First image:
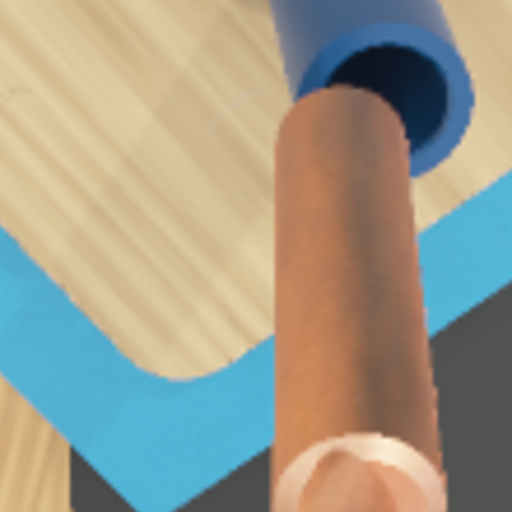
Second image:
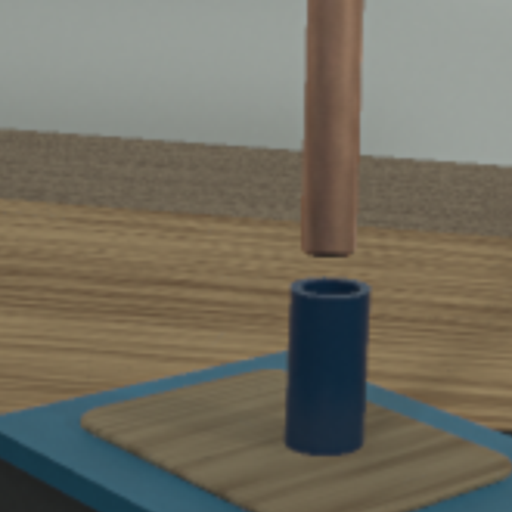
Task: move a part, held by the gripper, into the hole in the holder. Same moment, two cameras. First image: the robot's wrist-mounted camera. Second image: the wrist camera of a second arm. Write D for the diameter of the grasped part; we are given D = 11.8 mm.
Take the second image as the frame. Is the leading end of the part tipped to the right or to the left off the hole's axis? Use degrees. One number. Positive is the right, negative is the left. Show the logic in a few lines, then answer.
Leading end at (328, 254)
50 mm back along its center line: (335, 18)
If it were straight, that would be at (338, 19)
The difference has a component of 3.1 px to the left
At about 4.85 px/mm, that's 3.1 / 4.85 = 0.6 mm
Its tail end leans asin(0.6 / 50) = 1° that way, so its leading end points to the right
Answer: 1
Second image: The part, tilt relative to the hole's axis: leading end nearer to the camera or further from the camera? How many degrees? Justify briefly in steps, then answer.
If it were straight, the part would be seen about 76° from end-on
It's seen about 82° from end-on
Its tail end leans 82 - 76 = 6° further from the camera, so its leading end points nearer to the camera
Answer: Nearer, 6 deg
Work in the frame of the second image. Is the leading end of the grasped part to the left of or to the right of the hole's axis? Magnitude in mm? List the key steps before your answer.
Leading end at (328, 254), hole at (330, 287)
Gap along the axis ≈ 5.8 mm
Pushed straight in, it lands at (327, 281)
Its miss has a component of 3.8 px to the left
Scale that way ≈ 4.78 px/mm
Offset = 3.8 / 4.78 = 0.8 mm
Answer: Left, 0.8 mm
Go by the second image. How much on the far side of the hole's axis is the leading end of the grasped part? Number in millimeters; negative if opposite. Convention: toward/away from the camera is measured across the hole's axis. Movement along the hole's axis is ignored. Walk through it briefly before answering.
The second image: leading end at (328, 254), hole at (330, 287)
The first image: leading end at (340, 139), hole at (384, 105)
Let g be the gap along the axis, d the offset away from the second image's camera, and s the offset to the right in the second image
s ≈ -0.8 mm
In the second image it looks 6.9 mm out along the axis: 0.97 g + 0.26 d = 6.9
In the first image it looks -4.8 mm across the axis (right is positive): -0.93 d + 0.37 s = -4.8
Solving: g = 5.8 mm, d = 4.8 mm
Answer: 4.8
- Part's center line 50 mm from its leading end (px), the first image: (357, 462)
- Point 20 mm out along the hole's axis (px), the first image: (417, 206)
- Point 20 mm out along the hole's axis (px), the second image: (334, 194)
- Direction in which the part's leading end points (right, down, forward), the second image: [-0.04, 1.00, 0.09]
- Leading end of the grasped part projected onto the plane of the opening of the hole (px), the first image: (333, 111)
